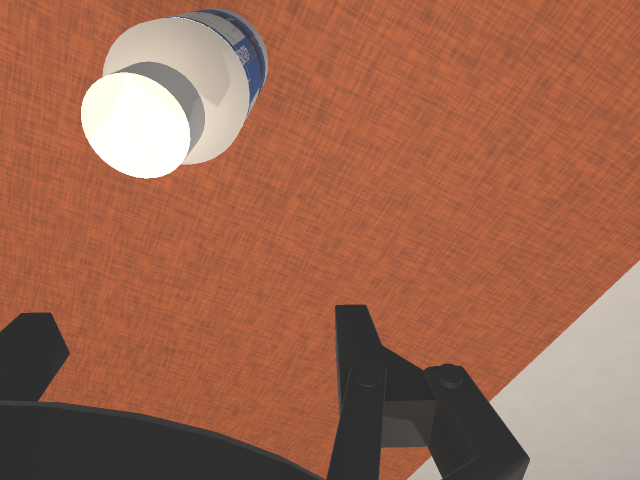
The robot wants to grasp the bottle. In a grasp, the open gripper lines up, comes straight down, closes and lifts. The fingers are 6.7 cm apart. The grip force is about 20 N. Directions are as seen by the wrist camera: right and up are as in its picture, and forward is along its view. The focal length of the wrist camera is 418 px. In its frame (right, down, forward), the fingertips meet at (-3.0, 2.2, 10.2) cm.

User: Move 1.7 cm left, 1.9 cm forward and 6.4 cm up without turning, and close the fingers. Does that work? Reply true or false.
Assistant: true

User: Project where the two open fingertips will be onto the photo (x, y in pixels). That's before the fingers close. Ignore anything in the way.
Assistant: (44, 97) and (274, 91)

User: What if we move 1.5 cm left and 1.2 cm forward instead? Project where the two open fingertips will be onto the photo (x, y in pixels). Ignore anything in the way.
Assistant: (31, 323) and (277, 317)

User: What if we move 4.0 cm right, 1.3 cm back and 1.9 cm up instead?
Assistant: (210, 257) and (524, 249)

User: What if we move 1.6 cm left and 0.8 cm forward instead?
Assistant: (21, 327) and (274, 320)

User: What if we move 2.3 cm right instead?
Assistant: (155, 334) and (429, 327)
